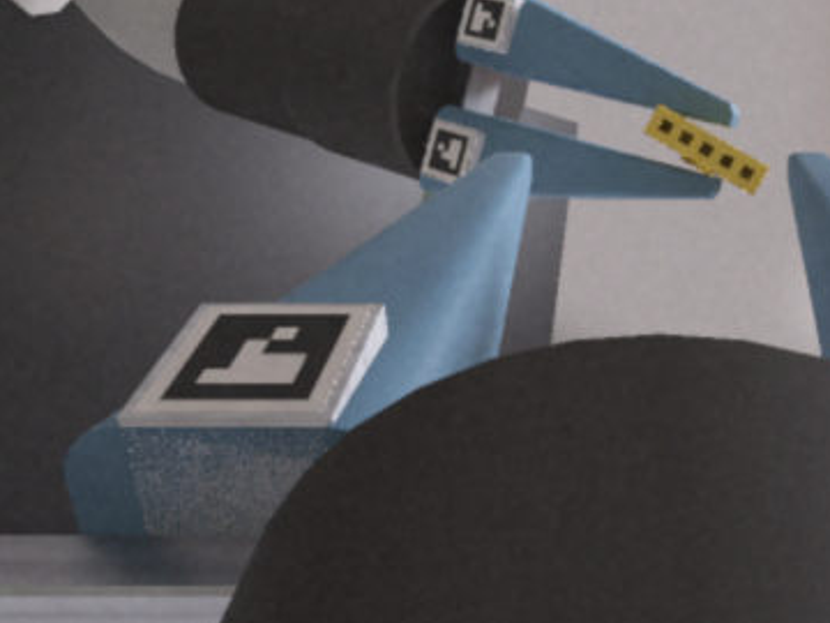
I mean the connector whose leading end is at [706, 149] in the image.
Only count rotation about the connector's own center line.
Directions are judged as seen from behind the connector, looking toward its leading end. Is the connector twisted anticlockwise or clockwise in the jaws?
Anticlockwise
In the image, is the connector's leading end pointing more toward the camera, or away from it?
Toward
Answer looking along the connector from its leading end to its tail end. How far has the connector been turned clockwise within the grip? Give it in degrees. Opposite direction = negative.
+15
